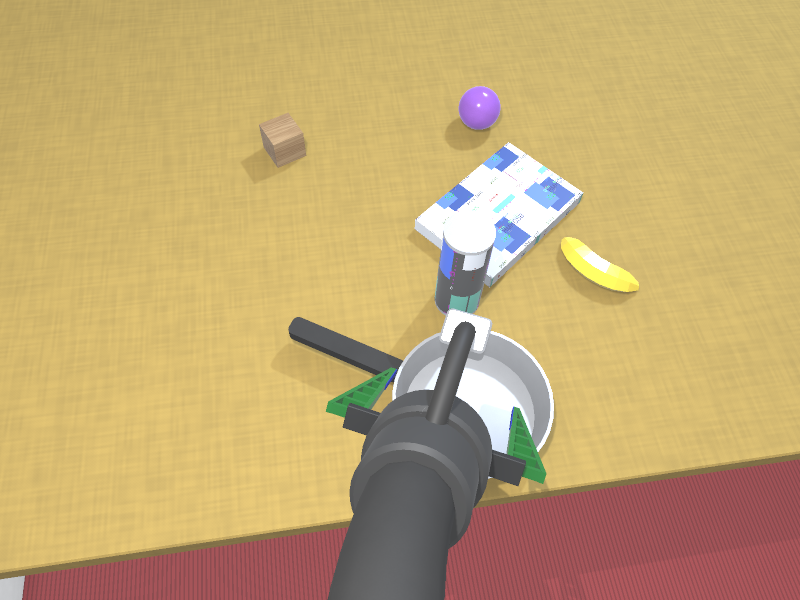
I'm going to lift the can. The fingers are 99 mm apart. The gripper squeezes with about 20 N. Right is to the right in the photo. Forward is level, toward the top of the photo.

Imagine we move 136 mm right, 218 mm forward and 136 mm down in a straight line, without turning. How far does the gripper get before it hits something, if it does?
About 196 mm
